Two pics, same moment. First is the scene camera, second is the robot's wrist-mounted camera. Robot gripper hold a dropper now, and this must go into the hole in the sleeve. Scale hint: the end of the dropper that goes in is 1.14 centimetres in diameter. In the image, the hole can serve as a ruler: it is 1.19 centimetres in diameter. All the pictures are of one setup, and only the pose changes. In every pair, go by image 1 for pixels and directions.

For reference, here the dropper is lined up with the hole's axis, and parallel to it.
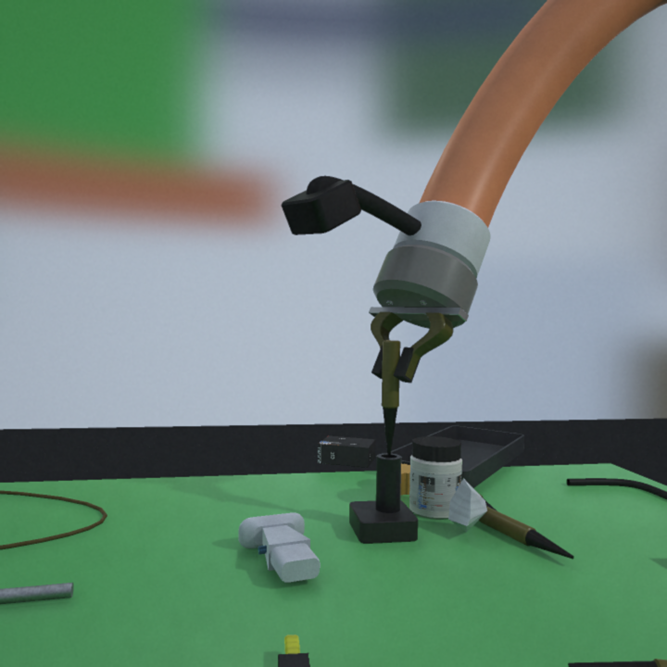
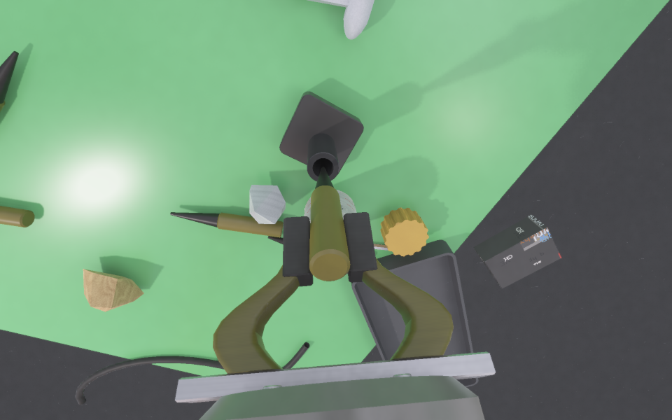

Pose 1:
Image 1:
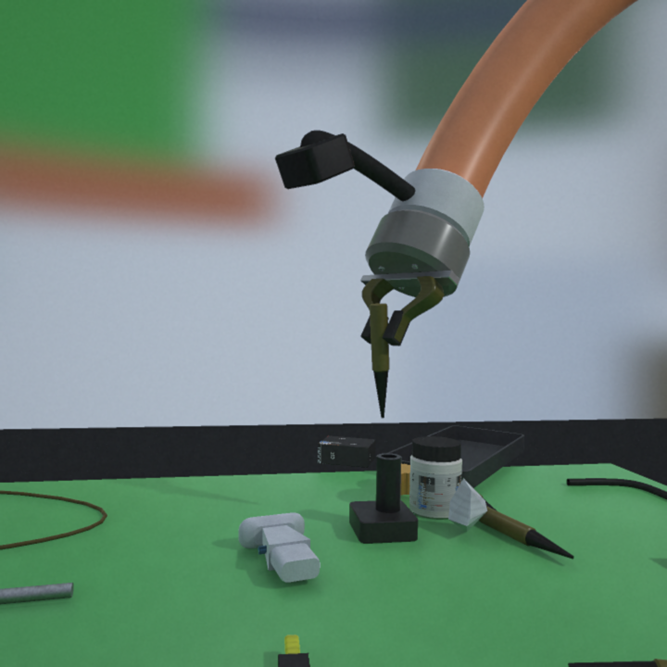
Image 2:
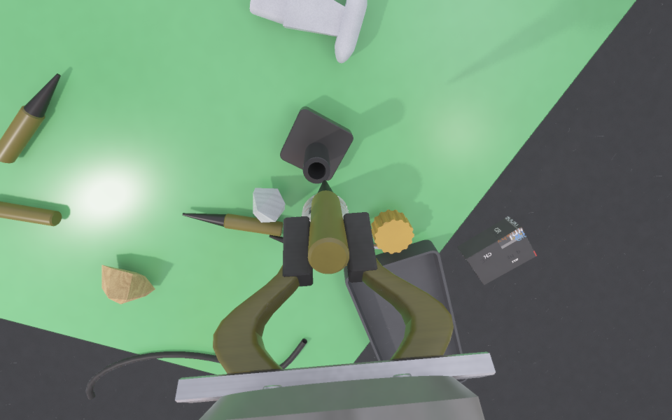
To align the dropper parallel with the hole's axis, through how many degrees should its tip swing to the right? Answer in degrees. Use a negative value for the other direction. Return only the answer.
-3.3
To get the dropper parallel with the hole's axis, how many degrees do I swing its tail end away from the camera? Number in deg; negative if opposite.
3.8
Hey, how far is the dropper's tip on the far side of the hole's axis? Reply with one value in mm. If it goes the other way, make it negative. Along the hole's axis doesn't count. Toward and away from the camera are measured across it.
1.2
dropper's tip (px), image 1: [382, 417]
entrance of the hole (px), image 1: [389, 456]

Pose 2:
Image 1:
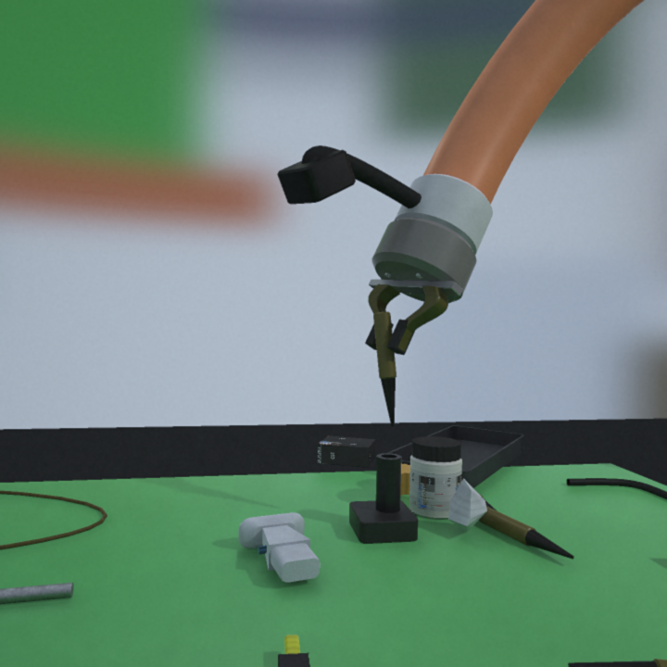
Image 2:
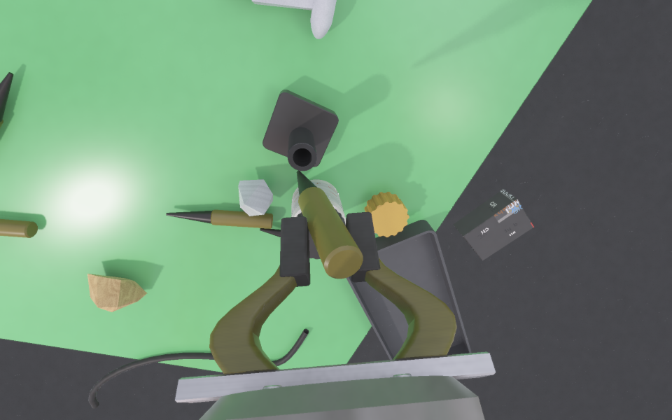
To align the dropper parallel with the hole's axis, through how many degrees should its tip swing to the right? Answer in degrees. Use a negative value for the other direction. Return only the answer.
-6.9
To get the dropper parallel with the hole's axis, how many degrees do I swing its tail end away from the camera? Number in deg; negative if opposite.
-6.7
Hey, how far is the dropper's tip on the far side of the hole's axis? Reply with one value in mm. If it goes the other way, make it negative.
-1.4
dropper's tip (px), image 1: [392, 426]
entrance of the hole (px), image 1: [389, 456]

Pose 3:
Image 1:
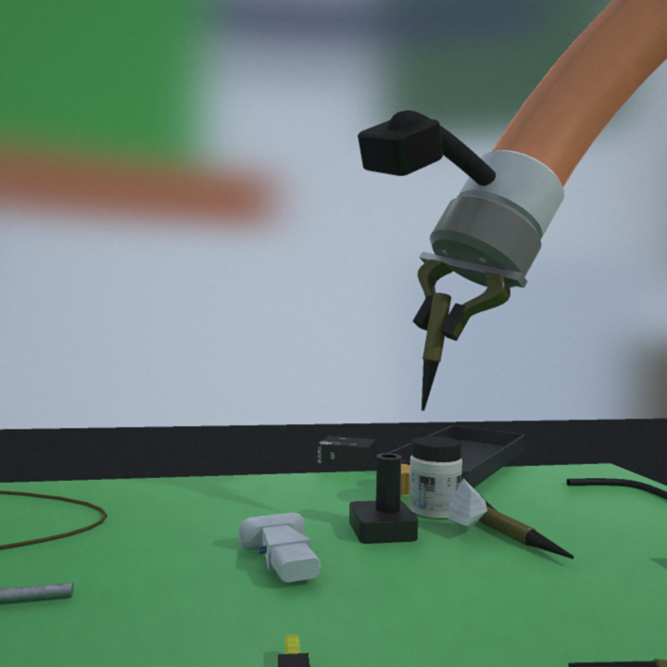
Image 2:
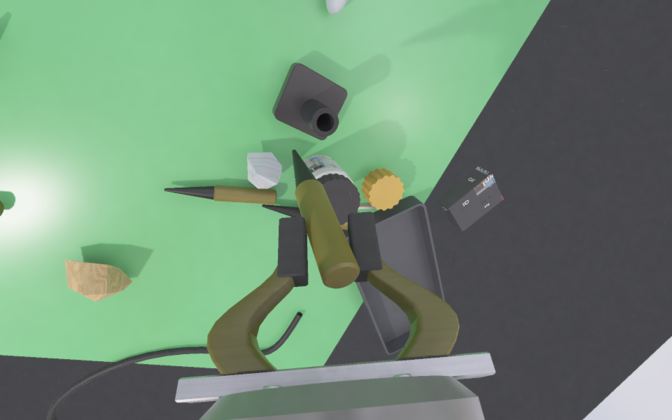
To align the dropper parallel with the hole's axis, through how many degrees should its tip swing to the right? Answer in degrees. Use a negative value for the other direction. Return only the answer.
8.5
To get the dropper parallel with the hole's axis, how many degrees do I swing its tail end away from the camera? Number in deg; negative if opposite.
-9.5
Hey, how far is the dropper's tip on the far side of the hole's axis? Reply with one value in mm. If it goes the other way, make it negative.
-15.0
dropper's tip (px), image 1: [422, 410]
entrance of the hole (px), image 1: [389, 456]

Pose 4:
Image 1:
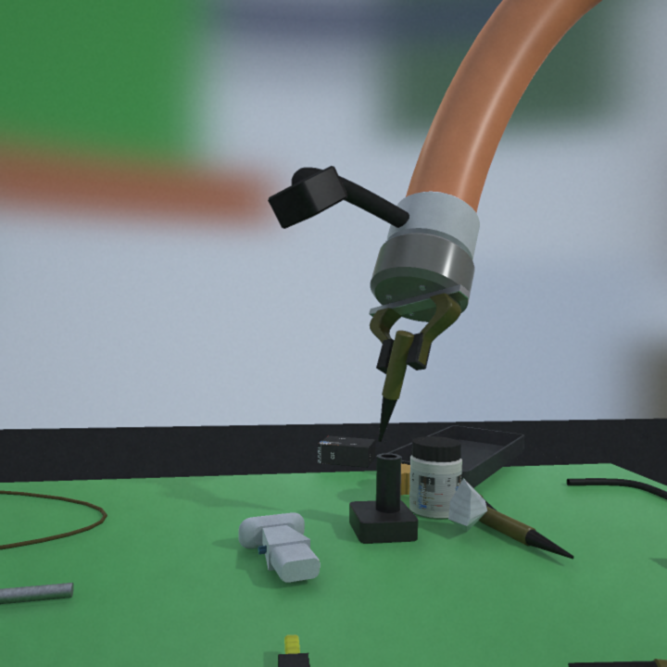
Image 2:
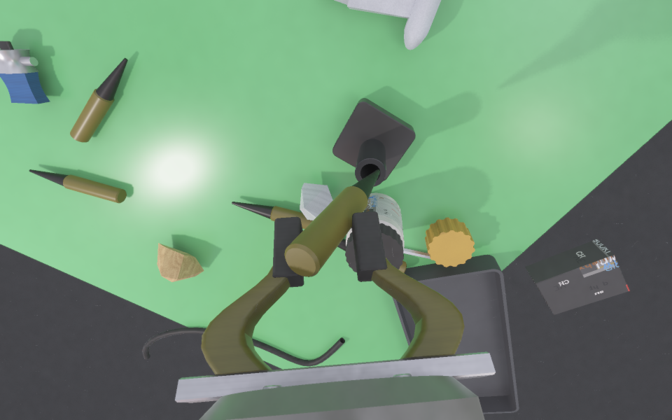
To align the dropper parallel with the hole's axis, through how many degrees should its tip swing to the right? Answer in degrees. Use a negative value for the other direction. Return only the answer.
11.2
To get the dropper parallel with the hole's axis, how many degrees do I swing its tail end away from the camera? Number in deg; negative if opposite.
11.9
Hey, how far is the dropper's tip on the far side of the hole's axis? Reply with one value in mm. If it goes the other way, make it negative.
-0.9
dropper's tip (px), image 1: [379, 441]
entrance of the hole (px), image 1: [389, 456]

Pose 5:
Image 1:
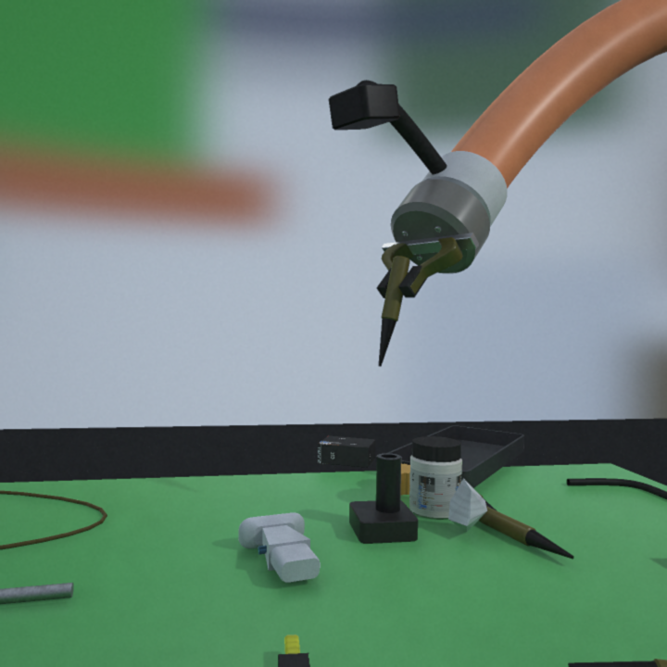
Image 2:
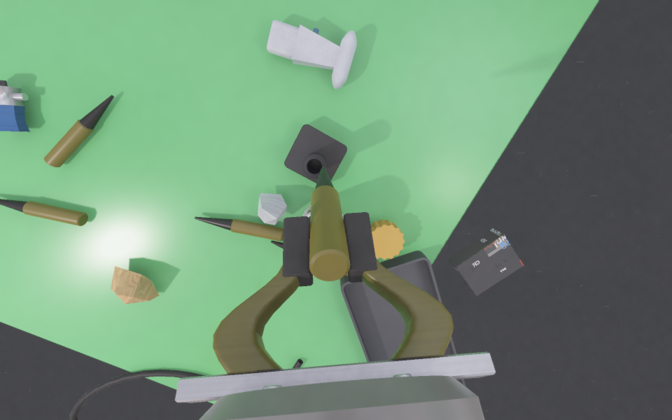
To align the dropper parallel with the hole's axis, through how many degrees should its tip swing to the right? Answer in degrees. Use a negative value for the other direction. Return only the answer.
10.2
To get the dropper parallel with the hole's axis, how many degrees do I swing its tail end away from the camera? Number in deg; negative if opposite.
-12.3
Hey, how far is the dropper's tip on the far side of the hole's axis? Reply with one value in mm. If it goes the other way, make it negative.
2.1
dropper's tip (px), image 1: [379, 366]
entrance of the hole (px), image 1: [389, 456]
